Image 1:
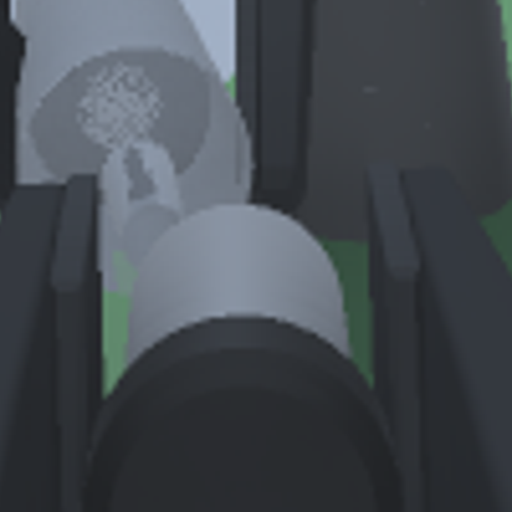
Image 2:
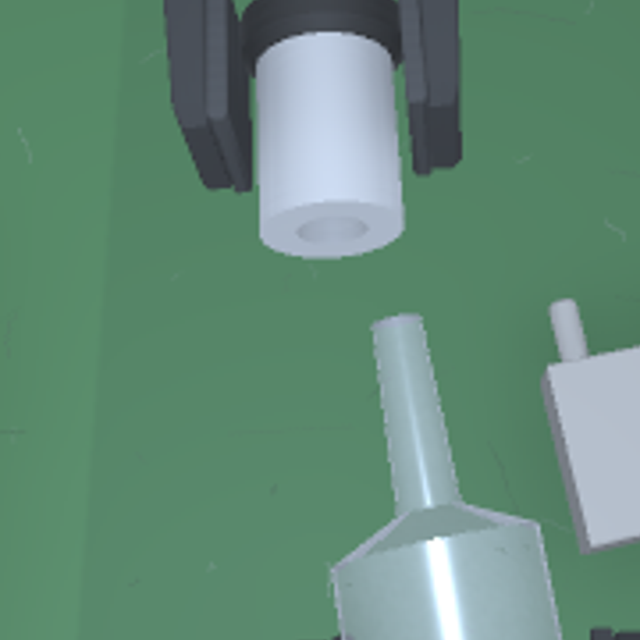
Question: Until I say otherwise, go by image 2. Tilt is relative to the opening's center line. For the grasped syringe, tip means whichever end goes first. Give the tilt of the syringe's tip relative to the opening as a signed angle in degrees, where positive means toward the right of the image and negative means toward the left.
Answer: -6°
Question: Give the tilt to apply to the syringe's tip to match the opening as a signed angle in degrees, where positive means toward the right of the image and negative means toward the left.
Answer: +6°
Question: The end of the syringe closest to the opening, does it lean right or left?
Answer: It leans left.
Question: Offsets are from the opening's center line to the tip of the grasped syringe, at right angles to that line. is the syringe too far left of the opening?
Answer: no
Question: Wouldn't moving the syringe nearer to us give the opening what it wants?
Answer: No
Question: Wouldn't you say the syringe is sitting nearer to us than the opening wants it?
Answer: Yes
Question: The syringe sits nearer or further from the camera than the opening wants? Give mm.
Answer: Nearer, 1.1 mm.
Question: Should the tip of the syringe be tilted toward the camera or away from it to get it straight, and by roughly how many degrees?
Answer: Away from the camera, 7°
